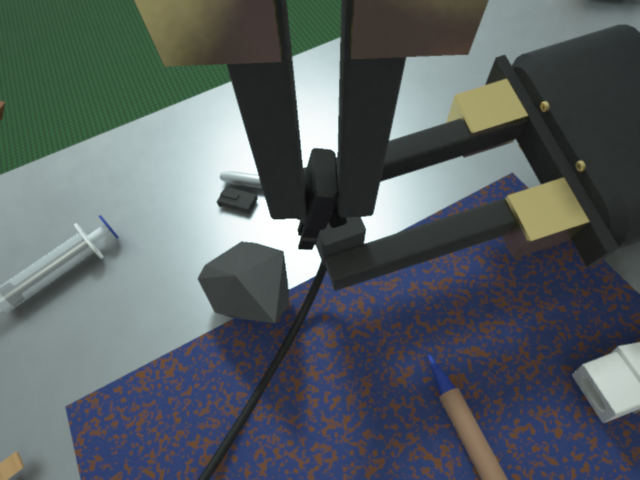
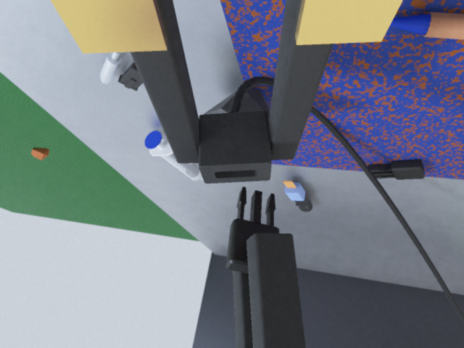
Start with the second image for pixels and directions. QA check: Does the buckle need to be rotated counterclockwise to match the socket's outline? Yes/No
Yes
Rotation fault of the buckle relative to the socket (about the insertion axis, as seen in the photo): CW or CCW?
CW
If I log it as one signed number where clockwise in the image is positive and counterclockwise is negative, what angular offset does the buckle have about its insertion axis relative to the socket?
18°
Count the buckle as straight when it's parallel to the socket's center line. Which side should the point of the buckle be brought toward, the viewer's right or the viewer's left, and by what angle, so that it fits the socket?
The viewer's left, 6°
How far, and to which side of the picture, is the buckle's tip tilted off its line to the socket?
6° to the right
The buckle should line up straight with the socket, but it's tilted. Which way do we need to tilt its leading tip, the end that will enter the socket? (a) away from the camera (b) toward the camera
b
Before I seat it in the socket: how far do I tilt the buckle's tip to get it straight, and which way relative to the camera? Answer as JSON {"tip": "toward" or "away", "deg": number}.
{"tip": "toward", "deg": 16}
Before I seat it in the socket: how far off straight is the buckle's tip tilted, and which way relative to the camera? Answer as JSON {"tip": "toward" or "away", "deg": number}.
{"tip": "away", "deg": 16}
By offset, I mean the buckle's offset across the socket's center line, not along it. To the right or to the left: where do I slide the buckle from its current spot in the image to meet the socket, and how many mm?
To the left, 9.7 mm
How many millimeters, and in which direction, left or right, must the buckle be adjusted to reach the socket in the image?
9.7 mm, left
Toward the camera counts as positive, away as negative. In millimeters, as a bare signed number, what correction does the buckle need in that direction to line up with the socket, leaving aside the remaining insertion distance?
15.9
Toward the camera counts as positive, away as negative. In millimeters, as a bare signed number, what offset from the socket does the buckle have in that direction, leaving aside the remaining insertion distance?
-15.9
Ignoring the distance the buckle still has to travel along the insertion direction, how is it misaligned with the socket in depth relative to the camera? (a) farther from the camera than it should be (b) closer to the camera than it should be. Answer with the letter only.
a
